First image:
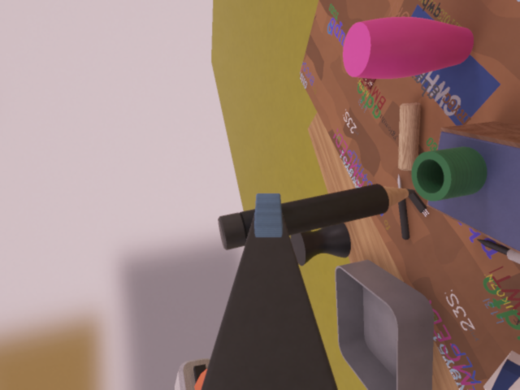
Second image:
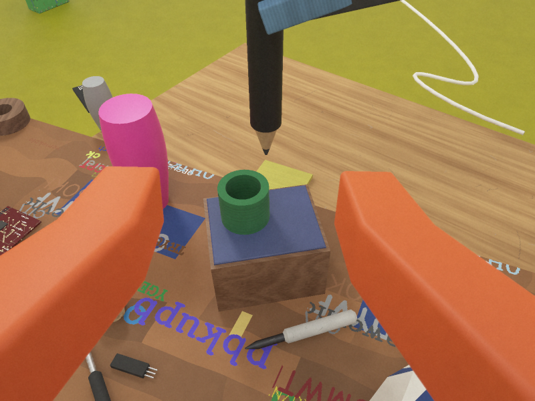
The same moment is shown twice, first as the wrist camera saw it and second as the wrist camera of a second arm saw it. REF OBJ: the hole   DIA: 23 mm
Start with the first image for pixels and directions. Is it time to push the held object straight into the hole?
Not yet. Swing the held object's back end 2 deg toward the top of the picture, pivoting on its leading end. Move the held object 7.5 mm toward the top of the picture and 13.5 mm further from the camera. Then push it straight in.
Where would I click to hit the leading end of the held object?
(414, 191)
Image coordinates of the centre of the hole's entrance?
(429, 176)
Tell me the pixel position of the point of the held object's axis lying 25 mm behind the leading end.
(377, 199)
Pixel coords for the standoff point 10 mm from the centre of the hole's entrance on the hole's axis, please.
(417, 178)
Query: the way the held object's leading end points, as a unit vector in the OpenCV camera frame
[0.96, -0.19, 0.22]
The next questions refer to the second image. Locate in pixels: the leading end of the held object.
(266, 154)
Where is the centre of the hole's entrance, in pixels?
(243, 186)
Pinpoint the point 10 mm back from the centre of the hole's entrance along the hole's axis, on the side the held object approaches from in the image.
(242, 175)
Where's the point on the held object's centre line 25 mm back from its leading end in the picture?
(265, 121)
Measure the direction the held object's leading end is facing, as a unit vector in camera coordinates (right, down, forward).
[0.00, 0.67, 0.74]
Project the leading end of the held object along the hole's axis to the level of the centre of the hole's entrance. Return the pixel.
(267, 184)
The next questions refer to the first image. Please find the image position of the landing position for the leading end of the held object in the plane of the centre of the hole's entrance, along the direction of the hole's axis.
(448, 185)
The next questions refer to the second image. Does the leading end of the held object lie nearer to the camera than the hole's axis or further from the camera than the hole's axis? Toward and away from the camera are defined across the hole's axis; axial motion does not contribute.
further
